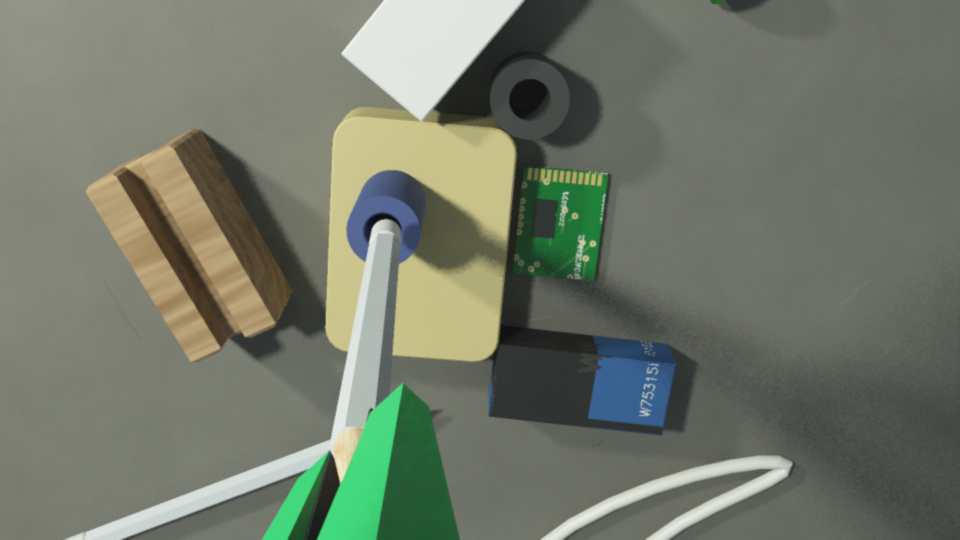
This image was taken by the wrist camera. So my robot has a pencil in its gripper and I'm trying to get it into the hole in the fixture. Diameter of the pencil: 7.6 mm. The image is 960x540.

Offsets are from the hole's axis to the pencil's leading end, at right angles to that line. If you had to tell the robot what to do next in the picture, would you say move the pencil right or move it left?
I'd say move it left.
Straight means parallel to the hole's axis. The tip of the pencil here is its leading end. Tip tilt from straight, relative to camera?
4° away from the camera.
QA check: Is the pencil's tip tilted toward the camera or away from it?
The tip is tilted 4° away from the camera.
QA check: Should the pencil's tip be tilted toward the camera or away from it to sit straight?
The tip should be tilted 4° toward the camera.
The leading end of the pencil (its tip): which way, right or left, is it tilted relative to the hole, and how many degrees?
Left, 2°
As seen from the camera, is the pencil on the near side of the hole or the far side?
near
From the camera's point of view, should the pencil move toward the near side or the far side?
Toward the far side.
